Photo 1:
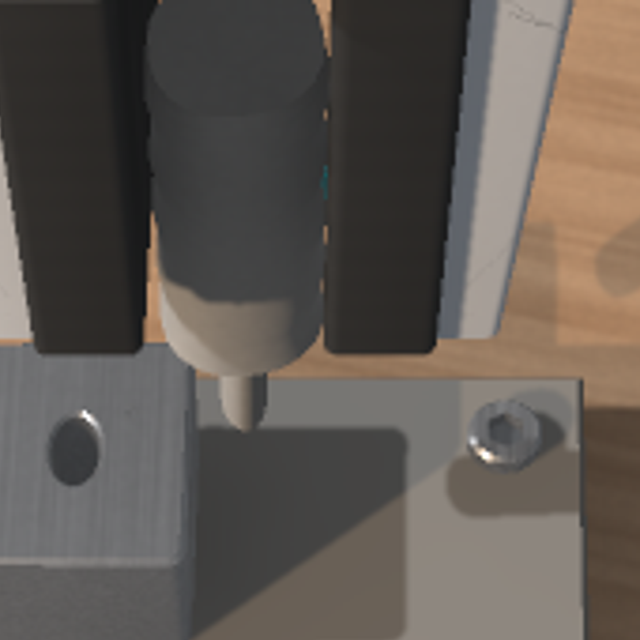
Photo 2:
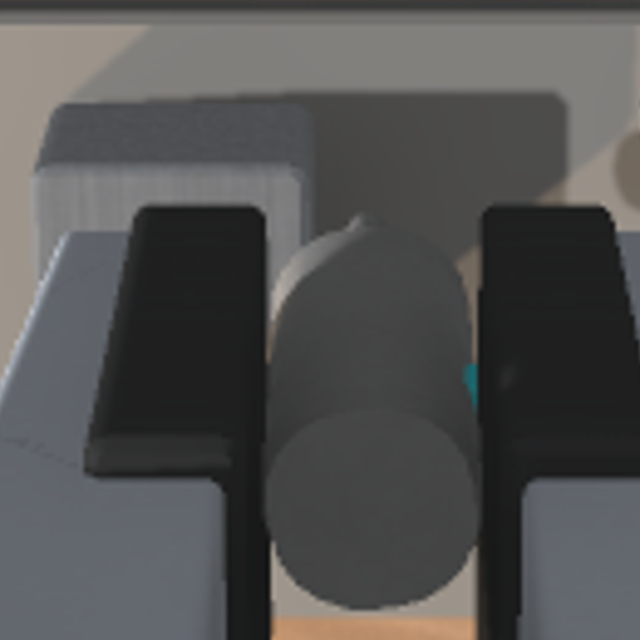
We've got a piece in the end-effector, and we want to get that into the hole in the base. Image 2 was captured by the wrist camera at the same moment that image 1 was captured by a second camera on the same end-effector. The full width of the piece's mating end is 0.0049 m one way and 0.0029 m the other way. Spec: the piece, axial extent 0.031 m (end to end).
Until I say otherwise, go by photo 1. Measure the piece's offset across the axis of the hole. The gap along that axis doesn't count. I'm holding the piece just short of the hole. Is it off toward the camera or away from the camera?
It's off away from the camera.
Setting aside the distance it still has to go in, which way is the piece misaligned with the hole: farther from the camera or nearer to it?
Farther
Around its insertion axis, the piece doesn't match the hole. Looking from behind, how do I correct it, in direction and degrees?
Clockwise by 8°
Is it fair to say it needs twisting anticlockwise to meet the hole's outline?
No
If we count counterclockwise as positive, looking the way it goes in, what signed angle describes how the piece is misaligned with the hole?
8°
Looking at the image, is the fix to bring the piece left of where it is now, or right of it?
The fix is to bring it left.
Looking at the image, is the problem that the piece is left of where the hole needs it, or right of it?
It's right of it.
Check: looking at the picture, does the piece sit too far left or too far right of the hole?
Too far right
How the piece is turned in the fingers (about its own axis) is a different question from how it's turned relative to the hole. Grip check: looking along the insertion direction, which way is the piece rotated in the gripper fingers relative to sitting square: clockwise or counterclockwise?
Counterclockwise
